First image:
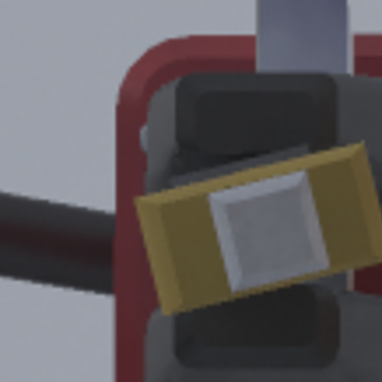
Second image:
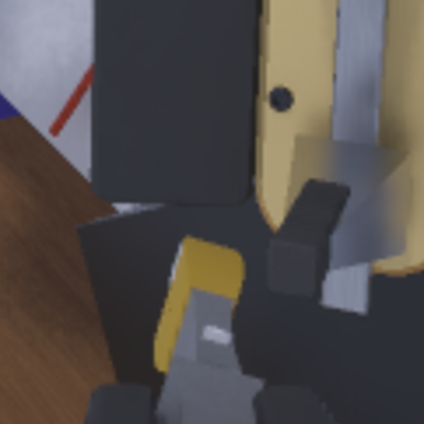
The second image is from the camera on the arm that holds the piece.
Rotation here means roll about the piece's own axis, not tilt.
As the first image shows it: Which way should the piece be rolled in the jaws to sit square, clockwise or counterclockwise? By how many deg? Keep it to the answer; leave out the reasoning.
clockwise, 14°
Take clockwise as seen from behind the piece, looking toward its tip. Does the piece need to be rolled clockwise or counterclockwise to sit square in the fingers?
counterclockwise
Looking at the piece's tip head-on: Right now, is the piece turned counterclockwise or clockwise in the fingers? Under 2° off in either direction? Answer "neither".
counterclockwise
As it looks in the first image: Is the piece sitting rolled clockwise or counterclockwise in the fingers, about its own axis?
counterclockwise
